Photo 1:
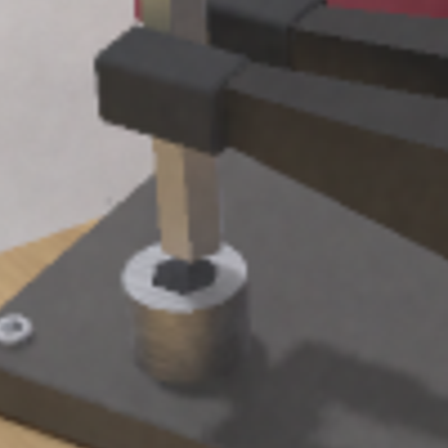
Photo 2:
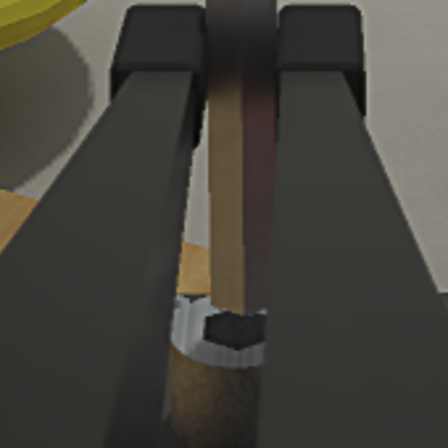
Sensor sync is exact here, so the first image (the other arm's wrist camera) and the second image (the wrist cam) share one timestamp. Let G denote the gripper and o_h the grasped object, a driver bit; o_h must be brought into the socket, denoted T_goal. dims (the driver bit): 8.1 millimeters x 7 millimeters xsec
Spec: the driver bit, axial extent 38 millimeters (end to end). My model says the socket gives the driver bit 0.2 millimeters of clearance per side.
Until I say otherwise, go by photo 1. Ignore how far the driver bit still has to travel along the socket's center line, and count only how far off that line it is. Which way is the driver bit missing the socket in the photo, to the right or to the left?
It's missing it to the right.
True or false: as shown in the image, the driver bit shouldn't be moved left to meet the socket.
False
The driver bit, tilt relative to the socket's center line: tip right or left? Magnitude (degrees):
0°
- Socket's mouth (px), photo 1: (184, 274)
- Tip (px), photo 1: (193, 245)
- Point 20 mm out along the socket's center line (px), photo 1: (173, 132)
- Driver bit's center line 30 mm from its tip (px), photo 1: (176, 26)
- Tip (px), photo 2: (245, 298)
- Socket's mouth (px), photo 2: (239, 328)
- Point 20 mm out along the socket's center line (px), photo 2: (237, 154)
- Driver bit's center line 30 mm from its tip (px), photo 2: (242, 30)
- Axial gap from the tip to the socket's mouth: 4.0 mm
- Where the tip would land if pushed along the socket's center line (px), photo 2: (245, 333)
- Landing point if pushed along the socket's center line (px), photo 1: (195, 273)
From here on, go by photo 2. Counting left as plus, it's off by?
-0.7 mm
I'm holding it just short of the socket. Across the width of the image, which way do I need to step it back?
To the left.
